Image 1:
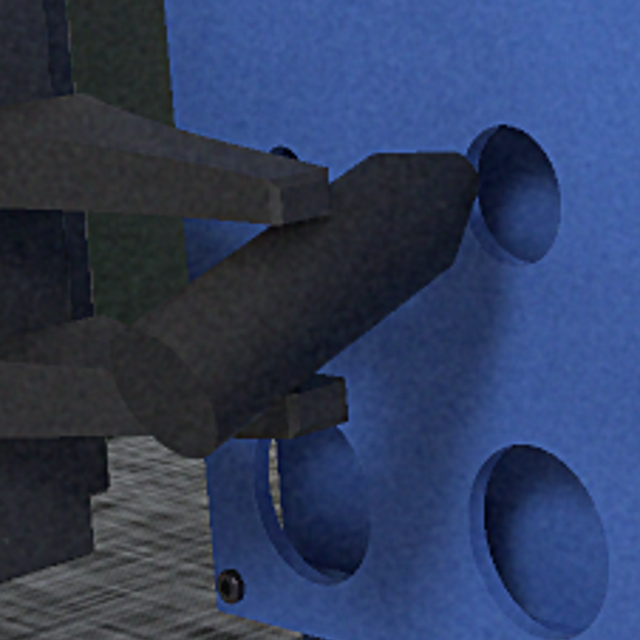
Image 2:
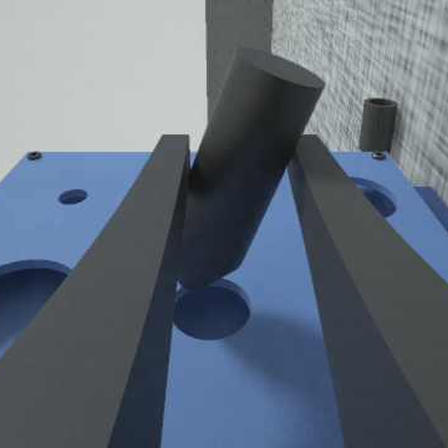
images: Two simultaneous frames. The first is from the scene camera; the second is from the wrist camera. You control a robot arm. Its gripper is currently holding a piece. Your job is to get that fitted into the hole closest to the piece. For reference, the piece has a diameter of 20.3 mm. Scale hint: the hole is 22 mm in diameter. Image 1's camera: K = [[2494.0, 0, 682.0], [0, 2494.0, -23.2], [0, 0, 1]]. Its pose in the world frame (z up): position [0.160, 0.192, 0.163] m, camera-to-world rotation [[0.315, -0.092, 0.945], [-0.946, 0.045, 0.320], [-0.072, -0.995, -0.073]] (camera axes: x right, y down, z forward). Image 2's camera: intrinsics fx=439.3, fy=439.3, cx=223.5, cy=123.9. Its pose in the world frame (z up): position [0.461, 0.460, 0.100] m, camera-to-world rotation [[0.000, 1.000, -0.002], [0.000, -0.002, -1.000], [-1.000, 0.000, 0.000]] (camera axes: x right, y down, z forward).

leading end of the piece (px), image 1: [460, 173]
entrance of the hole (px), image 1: [509, 196]
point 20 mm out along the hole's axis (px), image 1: [412, 218]
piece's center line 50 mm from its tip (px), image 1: [221, 351]
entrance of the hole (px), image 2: [210, 306]
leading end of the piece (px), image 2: [190, 279]
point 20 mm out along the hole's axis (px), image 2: [209, 246]
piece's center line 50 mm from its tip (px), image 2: [261, 111]
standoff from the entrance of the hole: 9.4 mm
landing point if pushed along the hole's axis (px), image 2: [191, 307]
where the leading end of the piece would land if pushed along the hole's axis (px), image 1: [505, 163]
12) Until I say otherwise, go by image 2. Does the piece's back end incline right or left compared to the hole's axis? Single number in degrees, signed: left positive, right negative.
-19.8
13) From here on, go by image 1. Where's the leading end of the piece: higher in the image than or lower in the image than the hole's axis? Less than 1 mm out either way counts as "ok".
higher
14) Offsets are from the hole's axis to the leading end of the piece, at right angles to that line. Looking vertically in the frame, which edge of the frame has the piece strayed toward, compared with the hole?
The top edge
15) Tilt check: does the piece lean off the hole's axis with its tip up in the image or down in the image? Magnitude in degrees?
up, 19.5°
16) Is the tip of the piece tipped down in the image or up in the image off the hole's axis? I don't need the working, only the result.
up
